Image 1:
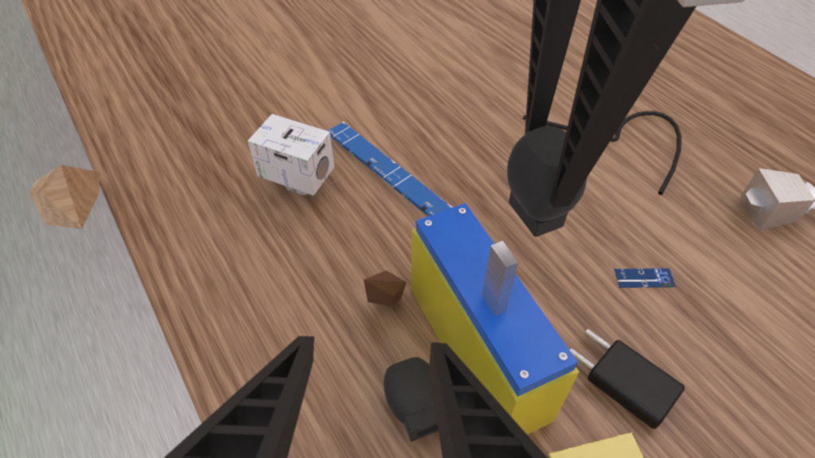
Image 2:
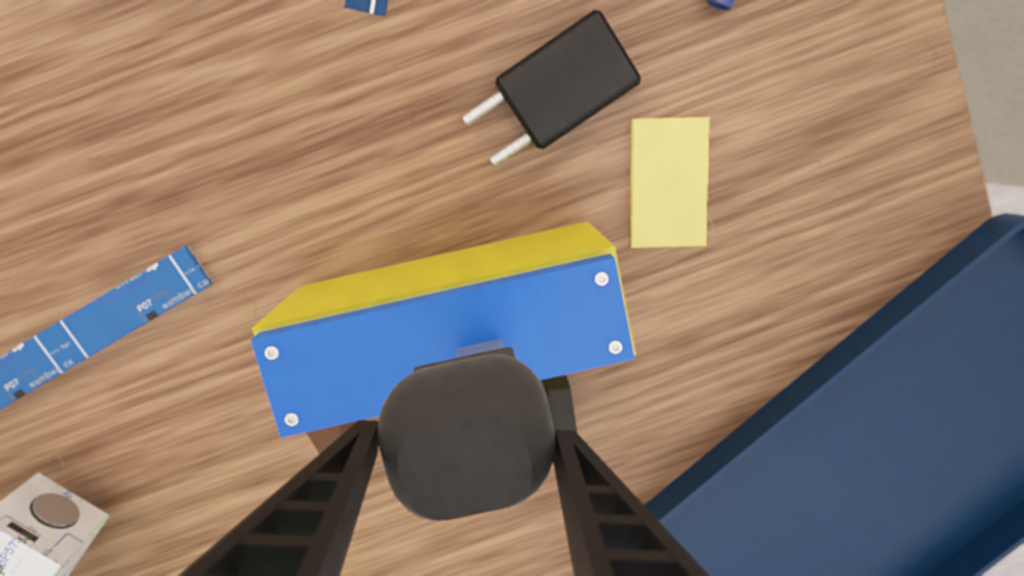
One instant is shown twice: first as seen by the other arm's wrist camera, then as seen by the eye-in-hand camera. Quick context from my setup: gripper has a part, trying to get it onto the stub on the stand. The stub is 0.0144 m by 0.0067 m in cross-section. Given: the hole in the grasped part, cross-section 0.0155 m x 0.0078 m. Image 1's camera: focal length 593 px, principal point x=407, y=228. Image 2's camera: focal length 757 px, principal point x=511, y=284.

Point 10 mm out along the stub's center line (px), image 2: x=480, y=417
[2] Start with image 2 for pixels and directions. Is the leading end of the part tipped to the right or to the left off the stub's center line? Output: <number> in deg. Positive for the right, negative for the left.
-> 0
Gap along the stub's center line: 24 mm
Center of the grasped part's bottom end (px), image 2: x=469, y=388
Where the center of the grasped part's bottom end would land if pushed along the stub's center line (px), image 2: x=471, y=357
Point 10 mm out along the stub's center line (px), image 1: x=507, y=241
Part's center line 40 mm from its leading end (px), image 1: x=552, y=149
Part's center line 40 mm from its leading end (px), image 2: x=465, y=464
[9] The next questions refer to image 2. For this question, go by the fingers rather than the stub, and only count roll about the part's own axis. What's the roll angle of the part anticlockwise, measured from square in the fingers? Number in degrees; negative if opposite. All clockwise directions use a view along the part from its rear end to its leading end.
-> 16
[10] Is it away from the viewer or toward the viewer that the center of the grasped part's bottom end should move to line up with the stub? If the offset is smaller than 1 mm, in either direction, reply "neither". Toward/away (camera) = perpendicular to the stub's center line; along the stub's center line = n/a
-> Away
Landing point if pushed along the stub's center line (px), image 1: x=527, y=245
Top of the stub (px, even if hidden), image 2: x=480, y=402
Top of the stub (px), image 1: x=504, y=253
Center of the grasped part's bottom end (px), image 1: x=535, y=214
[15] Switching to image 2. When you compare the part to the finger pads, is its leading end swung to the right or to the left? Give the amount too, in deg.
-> 0°
